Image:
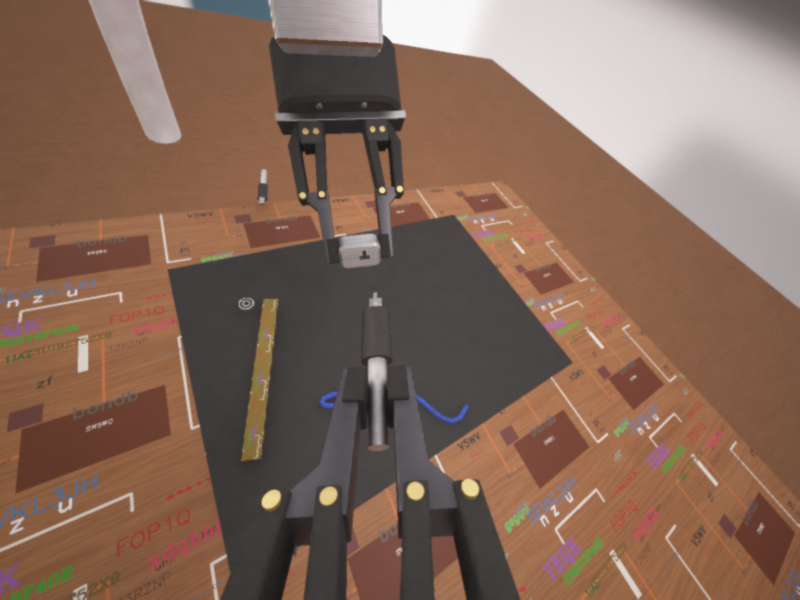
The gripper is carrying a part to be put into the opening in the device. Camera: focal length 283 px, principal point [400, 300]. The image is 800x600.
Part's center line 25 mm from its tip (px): [376, 324]
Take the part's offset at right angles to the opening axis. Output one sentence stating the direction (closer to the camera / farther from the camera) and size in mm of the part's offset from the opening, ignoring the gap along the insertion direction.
The part is 9 mm closer to the camera.
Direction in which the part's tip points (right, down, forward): [-0.08, -0.63, 0.77]
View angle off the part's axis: 39°
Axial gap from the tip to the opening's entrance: 70 mm
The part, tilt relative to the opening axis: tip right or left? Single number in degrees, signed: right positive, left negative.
7
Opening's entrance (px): [364, 255]
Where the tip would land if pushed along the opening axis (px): [363, 245]
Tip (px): [375, 297]
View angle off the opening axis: 30°
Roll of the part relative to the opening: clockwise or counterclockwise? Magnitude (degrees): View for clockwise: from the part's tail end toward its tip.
Hard to tell from this view: probably between 11° clockwise and 20° counterclockwise. I'd look again from closer, or from another side.
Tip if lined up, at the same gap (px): [376, 308]
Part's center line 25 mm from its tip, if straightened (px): [381, 323]
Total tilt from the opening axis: 7°
